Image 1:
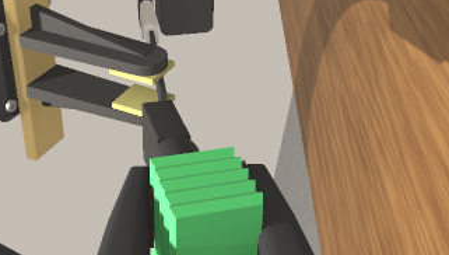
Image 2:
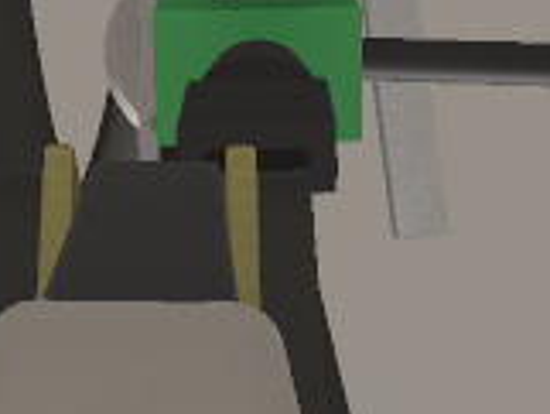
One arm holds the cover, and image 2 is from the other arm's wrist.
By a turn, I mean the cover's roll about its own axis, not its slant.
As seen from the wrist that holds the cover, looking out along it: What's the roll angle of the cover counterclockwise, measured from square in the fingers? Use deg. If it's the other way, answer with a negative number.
0
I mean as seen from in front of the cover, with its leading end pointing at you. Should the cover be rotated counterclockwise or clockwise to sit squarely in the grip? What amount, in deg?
0 degrees
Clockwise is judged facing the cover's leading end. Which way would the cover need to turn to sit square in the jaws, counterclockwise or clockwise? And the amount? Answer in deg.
0 degrees
